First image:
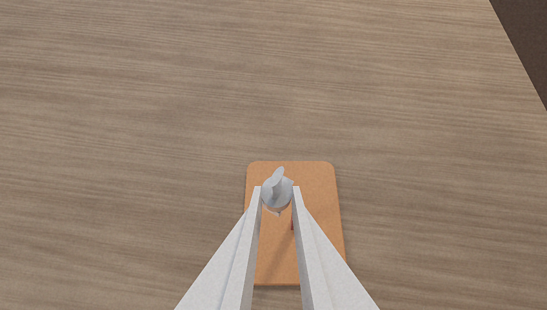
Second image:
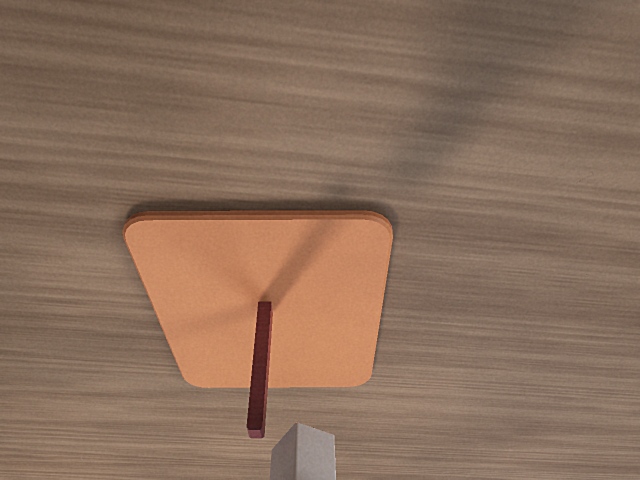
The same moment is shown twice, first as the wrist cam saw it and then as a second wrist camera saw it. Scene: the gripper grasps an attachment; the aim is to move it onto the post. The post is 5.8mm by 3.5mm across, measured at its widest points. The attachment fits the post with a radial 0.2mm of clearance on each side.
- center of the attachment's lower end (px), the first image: (276, 202)
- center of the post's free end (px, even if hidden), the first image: (297, 204)
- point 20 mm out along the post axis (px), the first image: (300, 187)
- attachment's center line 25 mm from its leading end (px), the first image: (276, 192)
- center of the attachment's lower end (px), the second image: (302, 442)
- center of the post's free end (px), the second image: (255, 434)
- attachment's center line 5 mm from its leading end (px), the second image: (302, 462)
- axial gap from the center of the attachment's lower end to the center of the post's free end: 0.002 m
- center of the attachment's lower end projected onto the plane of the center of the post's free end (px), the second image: (302, 434)
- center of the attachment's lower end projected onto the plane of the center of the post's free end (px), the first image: (276, 203)
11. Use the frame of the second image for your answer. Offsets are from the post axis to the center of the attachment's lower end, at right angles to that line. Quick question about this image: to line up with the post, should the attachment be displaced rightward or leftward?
It should be displaced leftward.
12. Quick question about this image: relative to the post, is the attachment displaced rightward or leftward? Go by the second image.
It's displaced rightward.
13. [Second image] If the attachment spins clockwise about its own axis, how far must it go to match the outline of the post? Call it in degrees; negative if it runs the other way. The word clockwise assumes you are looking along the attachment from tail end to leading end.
-30
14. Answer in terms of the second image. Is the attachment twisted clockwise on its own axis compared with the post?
yes
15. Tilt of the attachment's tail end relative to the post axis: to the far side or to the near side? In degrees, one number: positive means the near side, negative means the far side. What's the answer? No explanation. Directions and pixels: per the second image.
+13
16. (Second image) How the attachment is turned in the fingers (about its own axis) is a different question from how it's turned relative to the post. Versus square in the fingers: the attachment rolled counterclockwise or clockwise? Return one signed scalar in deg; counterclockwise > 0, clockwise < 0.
-30
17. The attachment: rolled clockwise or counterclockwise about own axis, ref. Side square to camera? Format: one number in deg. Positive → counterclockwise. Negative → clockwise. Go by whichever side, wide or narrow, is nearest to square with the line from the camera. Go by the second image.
-28
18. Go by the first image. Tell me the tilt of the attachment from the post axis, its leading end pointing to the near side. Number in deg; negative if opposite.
-13
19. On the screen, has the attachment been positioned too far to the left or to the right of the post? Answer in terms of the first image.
It has been positioned too far to the left.
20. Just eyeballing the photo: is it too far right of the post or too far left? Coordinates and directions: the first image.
It's too far left.
